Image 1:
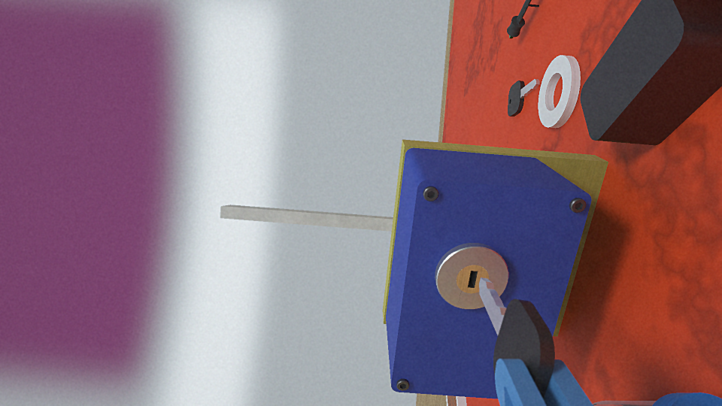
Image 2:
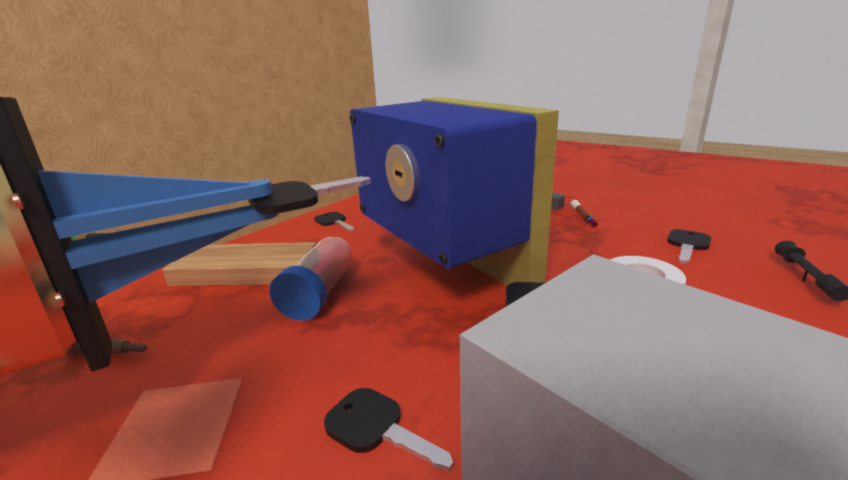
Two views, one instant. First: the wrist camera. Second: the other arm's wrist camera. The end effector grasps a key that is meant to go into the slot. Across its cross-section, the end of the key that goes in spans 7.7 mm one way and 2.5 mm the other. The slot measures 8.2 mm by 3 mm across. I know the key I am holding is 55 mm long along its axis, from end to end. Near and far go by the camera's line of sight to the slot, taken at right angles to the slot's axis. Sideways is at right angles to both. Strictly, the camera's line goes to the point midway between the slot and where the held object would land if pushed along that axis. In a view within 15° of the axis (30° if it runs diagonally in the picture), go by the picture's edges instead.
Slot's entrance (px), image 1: (472, 279)
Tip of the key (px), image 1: (483, 280)
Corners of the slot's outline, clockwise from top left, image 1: (470, 270), (477, 271), (474, 288), (467, 287)
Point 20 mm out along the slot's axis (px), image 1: (485, 306)
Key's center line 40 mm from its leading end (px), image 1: (518, 352)
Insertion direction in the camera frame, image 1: [0.01, -0.35, 0.94]
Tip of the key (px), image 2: (369, 180)
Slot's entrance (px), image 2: (398, 173)
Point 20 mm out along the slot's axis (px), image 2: (364, 180)
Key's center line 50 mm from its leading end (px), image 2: (263, 200)
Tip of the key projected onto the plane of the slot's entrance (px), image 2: (410, 171)
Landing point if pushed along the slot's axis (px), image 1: (468, 251)
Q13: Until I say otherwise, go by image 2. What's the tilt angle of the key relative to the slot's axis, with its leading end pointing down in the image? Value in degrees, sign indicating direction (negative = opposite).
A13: 1.0
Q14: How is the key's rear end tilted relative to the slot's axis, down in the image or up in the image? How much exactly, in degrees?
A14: Up, 1.0°
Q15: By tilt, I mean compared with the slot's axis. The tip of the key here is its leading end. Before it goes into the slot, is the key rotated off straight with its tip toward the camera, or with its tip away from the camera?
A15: It's rotated with its tip away from the camera.
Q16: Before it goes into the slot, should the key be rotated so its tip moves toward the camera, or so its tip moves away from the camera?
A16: It should be rotated so its tip moves toward the camera.
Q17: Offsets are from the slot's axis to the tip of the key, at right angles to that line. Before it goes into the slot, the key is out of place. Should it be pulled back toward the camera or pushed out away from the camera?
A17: Pushed out
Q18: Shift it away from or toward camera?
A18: Away
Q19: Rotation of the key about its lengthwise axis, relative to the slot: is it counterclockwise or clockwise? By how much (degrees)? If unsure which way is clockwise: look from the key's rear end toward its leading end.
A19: Clockwise, 4.2°
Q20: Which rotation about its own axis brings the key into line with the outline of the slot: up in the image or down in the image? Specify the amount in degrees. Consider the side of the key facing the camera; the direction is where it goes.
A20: Up, 4.2°
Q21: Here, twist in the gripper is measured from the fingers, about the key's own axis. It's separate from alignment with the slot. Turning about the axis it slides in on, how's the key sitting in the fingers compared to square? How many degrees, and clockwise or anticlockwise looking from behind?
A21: 8.5 degrees clockwise
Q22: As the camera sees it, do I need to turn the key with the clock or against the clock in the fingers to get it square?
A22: against
